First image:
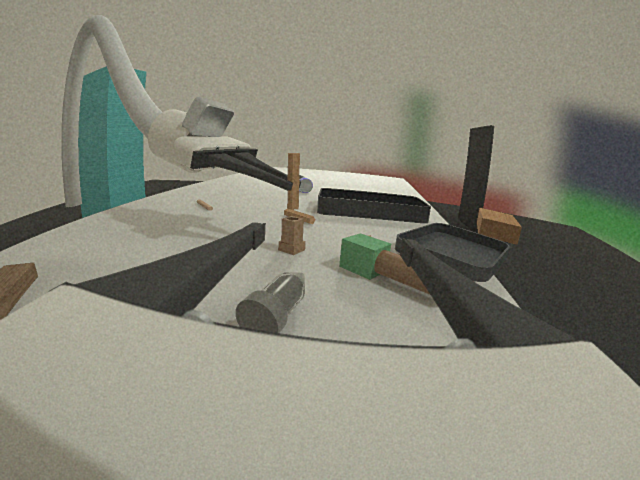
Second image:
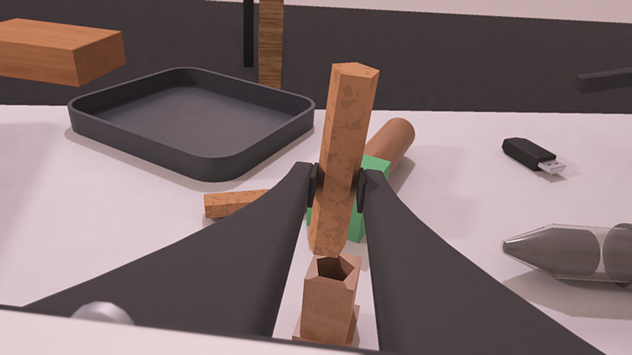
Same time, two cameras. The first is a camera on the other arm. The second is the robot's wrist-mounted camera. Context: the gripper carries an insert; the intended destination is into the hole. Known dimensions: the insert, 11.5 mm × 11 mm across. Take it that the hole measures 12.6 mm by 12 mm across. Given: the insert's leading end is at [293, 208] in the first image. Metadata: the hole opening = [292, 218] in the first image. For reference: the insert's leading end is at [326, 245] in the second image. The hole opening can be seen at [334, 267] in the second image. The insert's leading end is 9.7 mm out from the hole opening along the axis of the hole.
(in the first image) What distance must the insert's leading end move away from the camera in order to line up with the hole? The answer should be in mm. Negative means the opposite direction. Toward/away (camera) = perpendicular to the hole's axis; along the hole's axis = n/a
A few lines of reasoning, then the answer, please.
The first image: tip at [293, 208], hole at [292, 218]
The second image: tip at [326, 245], hole at [334, 267]
Let g be the gap along the axis, d the offset away from the first image's camera, and s the offset to the right in the first image
s ≈ 0.1 mm
In the first image it looks 10.3 mm out along the axis: 0.97 g + 0.26 d = 10.3
In the second image it looks -3.2 mm across the axis (right is positive): -0.86 d - 0.51 s = -3.2
Solving: g = 9.6 mm, d = 3.7 mm
So: -3.7
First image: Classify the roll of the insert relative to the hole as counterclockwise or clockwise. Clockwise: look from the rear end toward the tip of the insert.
Counterclockwise
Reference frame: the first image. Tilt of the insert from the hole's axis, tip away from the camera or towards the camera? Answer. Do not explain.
Away
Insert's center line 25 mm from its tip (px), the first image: [293, 183]
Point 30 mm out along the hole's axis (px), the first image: [294, 188]
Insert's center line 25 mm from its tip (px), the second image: [338, 174]
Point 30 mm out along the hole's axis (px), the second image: [344, 186]
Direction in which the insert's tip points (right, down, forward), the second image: [-0.12, 0.85, 0.51]
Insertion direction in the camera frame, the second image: [-0.08, 0.86, 0.51]
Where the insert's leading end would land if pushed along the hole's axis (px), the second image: [323, 269]
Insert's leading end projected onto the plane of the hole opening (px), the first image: [292, 217]
